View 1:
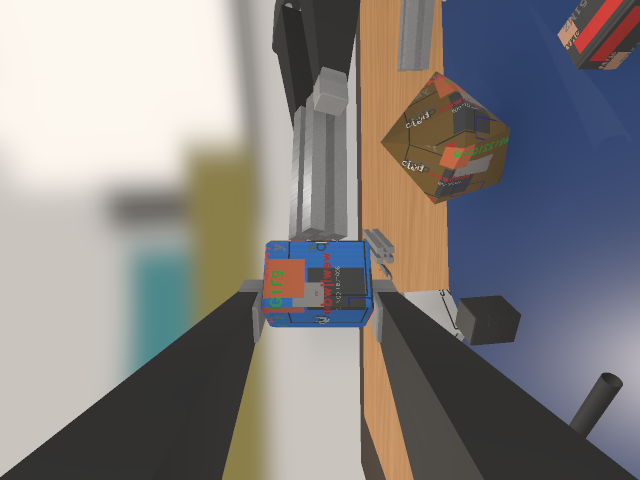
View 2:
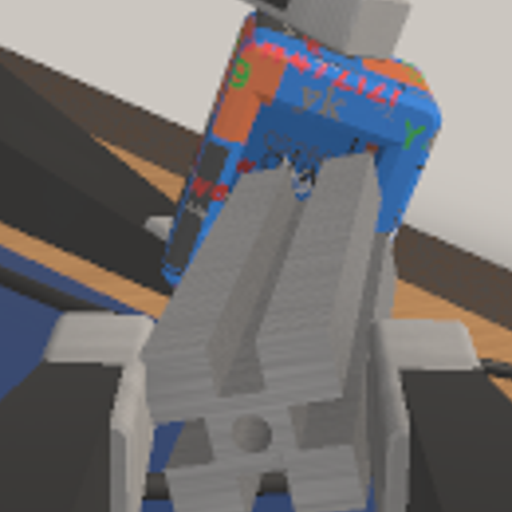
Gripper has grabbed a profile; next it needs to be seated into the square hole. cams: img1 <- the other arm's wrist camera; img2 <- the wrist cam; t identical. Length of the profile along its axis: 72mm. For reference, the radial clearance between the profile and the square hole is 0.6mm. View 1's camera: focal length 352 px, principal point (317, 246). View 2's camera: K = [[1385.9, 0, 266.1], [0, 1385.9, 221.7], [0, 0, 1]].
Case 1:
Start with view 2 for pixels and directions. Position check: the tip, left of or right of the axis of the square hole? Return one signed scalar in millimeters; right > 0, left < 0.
+3
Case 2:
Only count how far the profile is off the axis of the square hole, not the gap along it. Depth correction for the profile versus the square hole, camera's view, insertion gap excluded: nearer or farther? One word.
nearer
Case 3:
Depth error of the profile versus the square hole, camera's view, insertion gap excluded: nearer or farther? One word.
farther
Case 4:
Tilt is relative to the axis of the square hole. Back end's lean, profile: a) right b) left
b
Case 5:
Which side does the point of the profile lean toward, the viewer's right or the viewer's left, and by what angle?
The viewer's right, 7.4°
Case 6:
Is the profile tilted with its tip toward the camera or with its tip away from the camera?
It's tilted 2.4° with its tip away from the camera.
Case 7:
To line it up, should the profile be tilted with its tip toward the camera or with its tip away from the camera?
Tilt it 2.4° with its tip toward the camera.
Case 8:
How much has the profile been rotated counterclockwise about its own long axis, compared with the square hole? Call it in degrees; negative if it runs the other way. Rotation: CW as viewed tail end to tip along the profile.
+32.6
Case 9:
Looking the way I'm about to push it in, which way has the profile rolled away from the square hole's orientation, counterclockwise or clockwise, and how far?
Counterclockwise, 32.6°.
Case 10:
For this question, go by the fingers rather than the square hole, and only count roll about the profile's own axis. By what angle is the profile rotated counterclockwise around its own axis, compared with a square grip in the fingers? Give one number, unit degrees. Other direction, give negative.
+13.3
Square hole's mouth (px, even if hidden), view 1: (314, 255)
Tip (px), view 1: (317, 238)
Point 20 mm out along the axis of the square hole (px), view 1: (314, 216)
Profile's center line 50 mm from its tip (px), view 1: (319, 145)
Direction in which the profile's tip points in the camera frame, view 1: [-0.02, 0.95, -0.31]
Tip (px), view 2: (319, 225)
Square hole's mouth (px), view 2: (299, 189)
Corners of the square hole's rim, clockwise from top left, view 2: (260, 106), (386, 151), (338, 269), (214, 226)
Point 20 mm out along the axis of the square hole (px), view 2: (302, 231)
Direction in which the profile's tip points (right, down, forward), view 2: [0.13, -0.29, 0.95]
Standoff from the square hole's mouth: 10 mm
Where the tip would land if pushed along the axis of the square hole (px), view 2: (317, 204)
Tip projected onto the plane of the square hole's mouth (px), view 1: (317, 258)
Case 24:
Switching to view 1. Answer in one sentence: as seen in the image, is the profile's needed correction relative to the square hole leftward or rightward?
Its needed correction is leftward.
